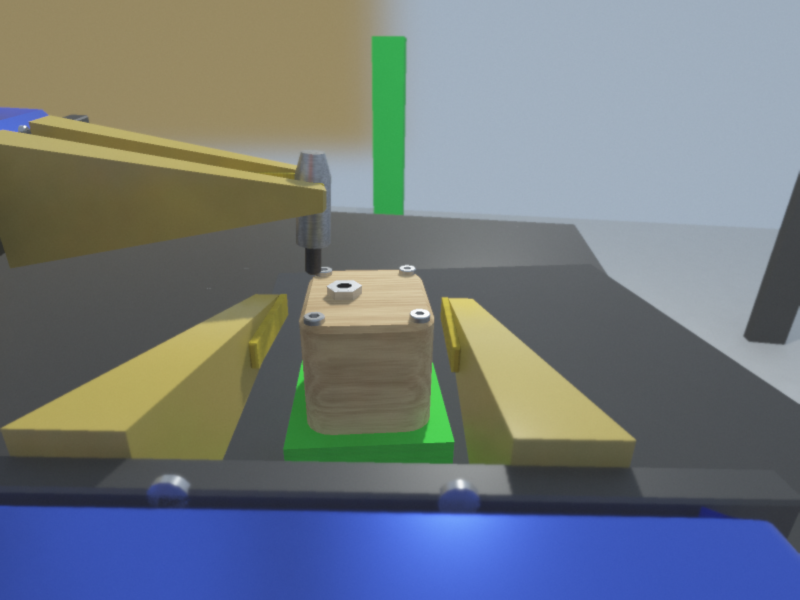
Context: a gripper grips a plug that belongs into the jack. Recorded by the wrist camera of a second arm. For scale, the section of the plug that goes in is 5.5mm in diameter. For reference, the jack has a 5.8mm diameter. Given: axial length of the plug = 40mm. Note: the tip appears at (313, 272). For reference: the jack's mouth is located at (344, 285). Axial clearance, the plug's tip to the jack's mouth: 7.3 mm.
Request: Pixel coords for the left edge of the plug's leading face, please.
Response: (307, 272)
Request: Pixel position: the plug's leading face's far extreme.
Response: (313, 270)
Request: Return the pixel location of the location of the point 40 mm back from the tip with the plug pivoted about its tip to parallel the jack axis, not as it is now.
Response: (305, 151)
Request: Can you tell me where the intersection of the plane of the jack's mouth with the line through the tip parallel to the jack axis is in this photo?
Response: (314, 292)
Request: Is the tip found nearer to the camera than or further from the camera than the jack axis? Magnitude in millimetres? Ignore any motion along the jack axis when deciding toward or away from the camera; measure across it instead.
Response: Nearer, 5.1 mm
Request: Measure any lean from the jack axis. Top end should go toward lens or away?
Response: away
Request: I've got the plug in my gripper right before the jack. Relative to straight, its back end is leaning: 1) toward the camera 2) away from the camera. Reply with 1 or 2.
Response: 1
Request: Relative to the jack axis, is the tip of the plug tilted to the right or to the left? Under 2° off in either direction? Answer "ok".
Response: Left
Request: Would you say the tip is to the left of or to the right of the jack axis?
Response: Left
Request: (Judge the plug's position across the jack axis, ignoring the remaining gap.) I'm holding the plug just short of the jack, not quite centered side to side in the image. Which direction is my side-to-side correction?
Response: Rightward.
